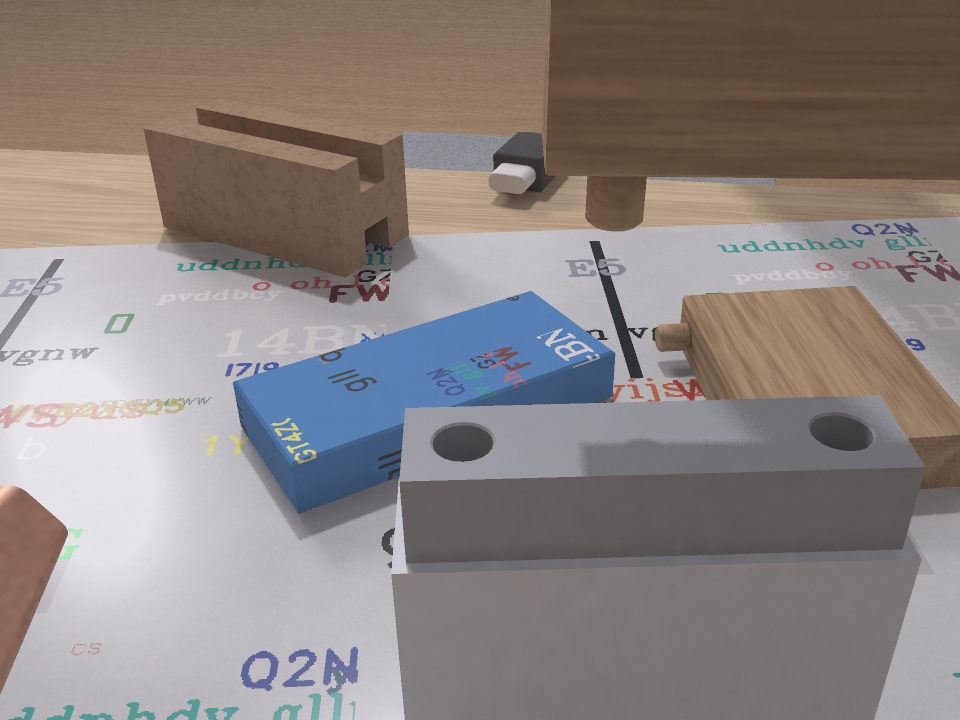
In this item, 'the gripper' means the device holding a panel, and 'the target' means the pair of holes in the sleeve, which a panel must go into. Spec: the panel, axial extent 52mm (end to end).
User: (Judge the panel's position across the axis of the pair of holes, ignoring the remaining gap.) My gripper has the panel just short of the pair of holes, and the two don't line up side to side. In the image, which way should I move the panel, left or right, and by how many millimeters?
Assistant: Left, 14.6 mm

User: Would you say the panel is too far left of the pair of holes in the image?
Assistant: No

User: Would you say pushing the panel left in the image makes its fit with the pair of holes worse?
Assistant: No

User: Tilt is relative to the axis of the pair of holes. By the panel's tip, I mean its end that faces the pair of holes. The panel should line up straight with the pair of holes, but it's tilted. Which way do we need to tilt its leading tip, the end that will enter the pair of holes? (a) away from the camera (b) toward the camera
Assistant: a

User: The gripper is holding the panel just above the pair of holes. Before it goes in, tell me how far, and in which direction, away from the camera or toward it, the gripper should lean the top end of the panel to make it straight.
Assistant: 2.8 degrees, toward the camera

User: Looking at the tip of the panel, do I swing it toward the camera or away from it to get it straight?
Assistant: Away

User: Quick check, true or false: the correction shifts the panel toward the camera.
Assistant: True

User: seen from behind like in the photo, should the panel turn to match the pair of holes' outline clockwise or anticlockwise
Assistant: anticlockwise
